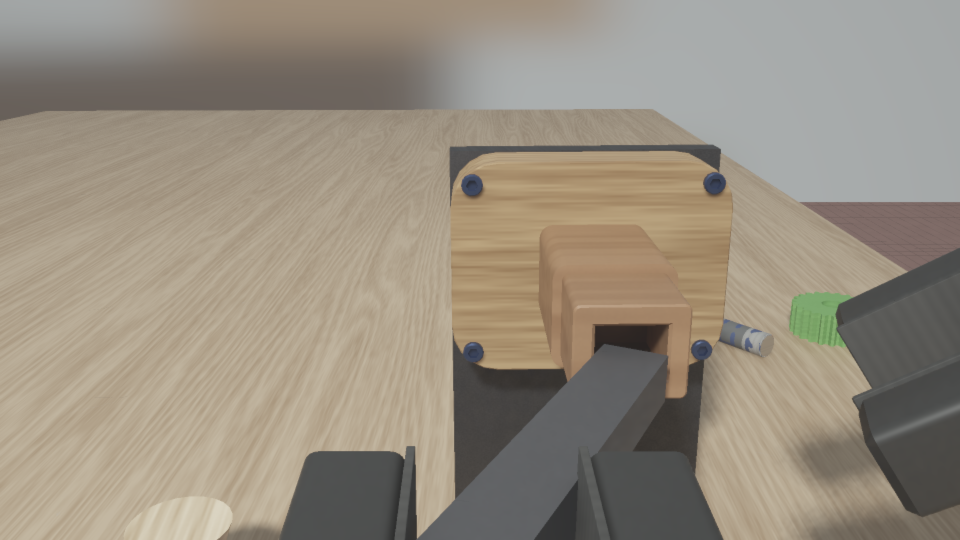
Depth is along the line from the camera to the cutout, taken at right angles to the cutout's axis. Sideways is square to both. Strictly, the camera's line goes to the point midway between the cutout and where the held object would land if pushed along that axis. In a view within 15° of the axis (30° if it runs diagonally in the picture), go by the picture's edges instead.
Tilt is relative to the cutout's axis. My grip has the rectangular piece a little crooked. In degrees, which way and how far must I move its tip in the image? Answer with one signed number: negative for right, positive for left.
24°
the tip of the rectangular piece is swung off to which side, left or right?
right
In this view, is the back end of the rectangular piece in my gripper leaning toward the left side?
Yes
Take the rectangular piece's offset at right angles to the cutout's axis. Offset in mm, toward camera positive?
-2.4 mm
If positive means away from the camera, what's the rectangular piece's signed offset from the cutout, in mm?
+2.4 mm
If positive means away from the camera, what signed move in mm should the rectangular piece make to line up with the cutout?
-2.4 mm
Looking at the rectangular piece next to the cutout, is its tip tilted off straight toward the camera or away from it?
Its tip is tilted off away from the camera.
